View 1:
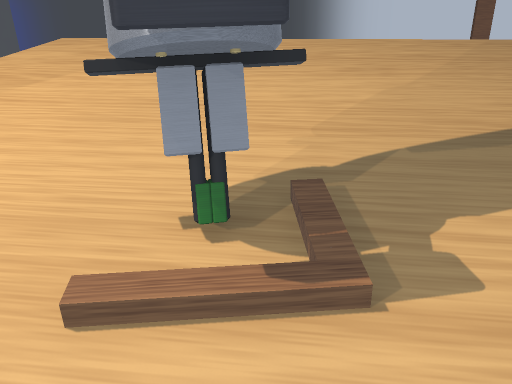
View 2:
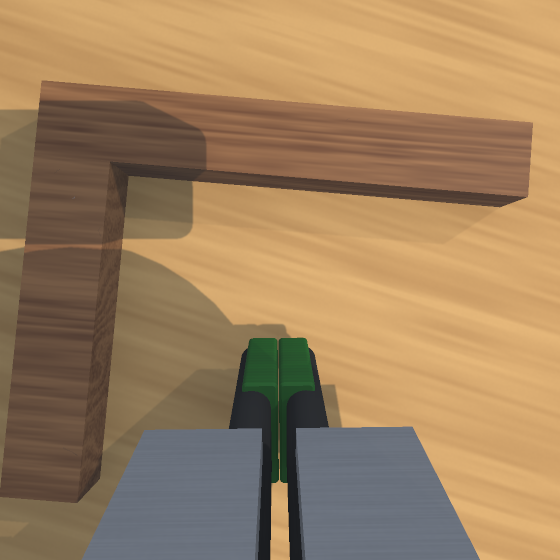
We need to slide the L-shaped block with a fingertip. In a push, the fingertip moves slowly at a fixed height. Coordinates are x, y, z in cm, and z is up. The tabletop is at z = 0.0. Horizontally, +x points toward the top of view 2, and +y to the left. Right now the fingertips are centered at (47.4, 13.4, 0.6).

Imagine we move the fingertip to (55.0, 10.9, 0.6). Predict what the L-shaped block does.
It slides, and turns counterclockwise by about 25° (seen from above).

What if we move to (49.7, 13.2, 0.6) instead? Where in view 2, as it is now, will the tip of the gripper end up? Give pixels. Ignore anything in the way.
(285, 287)

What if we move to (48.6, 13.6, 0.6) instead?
(269, 335)
